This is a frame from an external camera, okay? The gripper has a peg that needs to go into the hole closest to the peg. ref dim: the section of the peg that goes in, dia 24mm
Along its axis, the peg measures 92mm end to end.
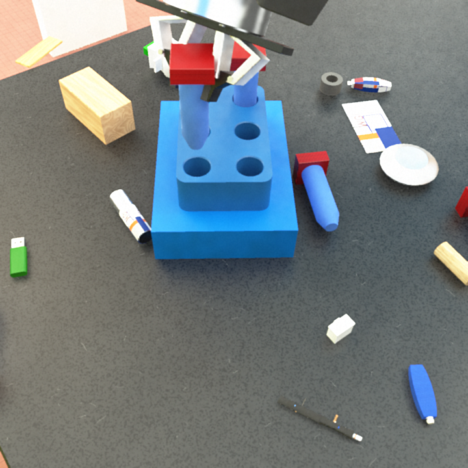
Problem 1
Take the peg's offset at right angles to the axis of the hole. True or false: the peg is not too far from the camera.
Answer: False
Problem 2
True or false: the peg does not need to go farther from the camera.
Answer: True
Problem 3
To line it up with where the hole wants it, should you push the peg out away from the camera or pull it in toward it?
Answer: Pull in
